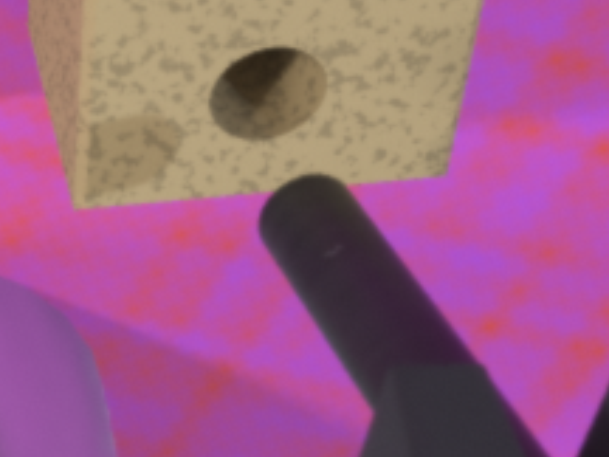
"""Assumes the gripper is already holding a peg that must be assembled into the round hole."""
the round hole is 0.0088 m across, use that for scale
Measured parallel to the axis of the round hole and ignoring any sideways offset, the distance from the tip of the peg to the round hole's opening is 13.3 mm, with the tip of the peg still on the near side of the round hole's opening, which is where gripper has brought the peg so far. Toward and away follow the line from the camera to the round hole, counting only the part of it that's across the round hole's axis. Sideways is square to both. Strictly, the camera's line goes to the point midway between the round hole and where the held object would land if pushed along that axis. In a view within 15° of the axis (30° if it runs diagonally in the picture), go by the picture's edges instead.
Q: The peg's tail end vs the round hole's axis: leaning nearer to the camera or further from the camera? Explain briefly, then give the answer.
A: Tip at x=304, y=215
10 mm back along its center line: x=355, y=287
If it were straight, that would be at x=340, y=312
The difference has a component of 16.1 px nearer to the camera
At about 10.32 px/mm, that's 16.1 / 10.32 = 1.6 mm
Its tail end leans asin(1.6 / 10) = 9° that way, so its tip points further from the camera
So: Nearer
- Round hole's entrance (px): x=268, y=94
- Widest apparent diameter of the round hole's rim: 122 px
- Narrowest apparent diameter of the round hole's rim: 88 px
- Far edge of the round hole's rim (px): x=283, y=135
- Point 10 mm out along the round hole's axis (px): x=300, y=180
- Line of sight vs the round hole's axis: 41 degrees
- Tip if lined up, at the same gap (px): x=311, y=210
